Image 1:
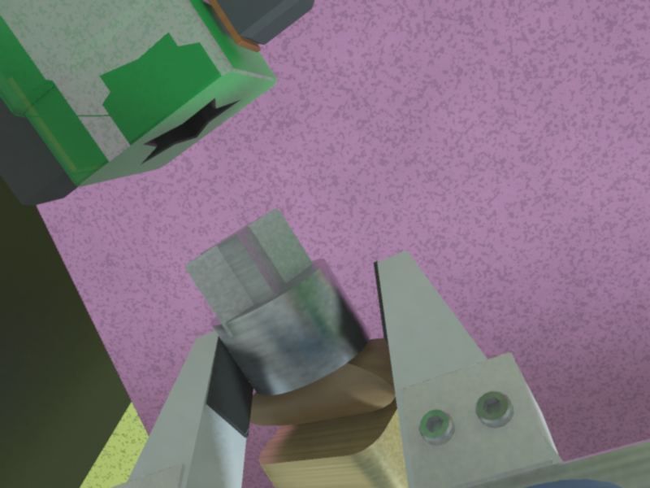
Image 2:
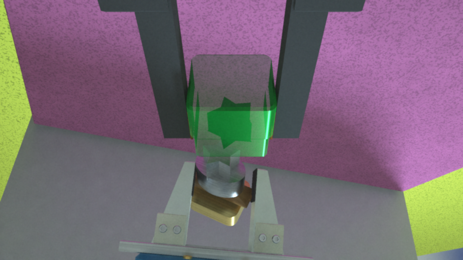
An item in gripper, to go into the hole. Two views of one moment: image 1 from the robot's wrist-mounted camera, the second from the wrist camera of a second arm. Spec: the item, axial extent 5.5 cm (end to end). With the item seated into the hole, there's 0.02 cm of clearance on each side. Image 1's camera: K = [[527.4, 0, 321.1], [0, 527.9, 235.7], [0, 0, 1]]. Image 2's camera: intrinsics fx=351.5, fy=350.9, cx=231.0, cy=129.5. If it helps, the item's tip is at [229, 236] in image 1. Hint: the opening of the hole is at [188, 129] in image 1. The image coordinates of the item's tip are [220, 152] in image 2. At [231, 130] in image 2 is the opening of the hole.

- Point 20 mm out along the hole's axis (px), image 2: [231, 153]
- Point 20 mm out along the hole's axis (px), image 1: [246, 215]
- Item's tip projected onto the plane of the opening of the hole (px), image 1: [168, 146]
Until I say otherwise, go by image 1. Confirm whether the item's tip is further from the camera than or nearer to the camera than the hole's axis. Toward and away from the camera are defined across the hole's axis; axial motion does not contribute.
Further
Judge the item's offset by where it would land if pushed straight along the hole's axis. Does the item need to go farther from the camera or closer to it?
Closer to the camera, by 4 mm.
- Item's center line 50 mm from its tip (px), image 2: [219, 195]
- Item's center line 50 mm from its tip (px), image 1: [356, 433]
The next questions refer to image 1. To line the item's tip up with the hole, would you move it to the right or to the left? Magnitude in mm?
Right, 5 mm
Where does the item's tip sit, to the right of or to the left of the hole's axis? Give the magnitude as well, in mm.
Left, 5 mm
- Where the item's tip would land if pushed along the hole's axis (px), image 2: [219, 127]
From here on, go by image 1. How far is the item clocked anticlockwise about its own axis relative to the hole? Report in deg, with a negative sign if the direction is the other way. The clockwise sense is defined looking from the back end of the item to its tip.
25
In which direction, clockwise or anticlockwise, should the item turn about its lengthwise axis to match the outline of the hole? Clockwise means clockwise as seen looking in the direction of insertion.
Clockwise
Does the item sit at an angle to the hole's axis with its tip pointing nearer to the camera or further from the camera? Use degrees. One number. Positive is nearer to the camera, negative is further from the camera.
1
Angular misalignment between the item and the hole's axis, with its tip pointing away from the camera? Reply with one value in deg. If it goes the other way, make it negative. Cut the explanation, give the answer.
-1
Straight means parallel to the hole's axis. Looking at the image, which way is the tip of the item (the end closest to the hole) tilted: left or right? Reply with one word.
right
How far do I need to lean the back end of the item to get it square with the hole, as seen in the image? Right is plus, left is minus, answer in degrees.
2°
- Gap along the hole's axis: 22 mm
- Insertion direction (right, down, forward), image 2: [0.00, -0.64, -0.77]
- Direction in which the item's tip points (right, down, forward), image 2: [0.03, -0.64, -0.77]
